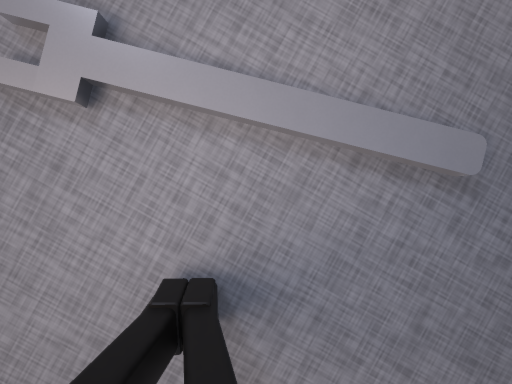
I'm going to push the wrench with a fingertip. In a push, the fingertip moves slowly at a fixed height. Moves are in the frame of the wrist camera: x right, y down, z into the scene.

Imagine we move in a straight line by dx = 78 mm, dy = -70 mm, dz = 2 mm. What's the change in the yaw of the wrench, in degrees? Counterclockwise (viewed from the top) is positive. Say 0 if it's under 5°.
14

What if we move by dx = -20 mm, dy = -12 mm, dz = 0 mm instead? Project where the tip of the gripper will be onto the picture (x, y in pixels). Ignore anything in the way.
(134, 269)
